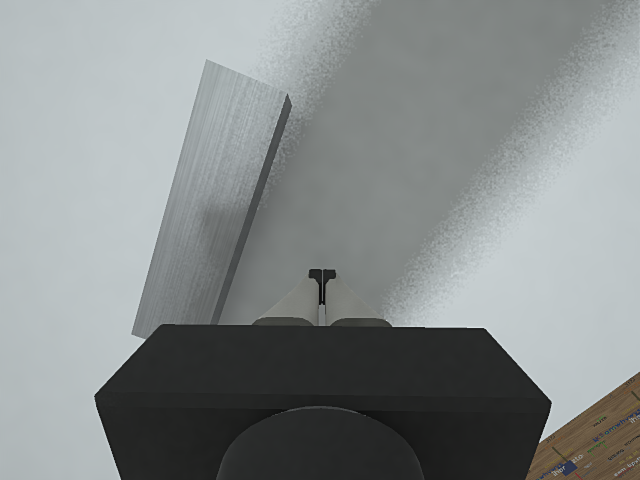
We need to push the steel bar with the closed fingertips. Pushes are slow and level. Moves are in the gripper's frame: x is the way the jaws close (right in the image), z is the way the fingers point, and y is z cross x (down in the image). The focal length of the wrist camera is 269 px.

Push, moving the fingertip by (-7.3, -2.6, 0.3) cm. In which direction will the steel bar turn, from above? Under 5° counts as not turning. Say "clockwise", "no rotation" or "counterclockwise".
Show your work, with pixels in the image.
The push goes from (322, 279) to (181, 230).
In the image, it goes mostly left.
The center of mass is at (210, 222).
The push's line passes below the center of mass.
Pushing left, below the center of mass, turns it clockwise.
Answer: clockwise

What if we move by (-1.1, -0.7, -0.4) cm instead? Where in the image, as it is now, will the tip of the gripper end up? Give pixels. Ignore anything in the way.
(300, 271)

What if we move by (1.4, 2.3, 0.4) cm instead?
(345, 313)
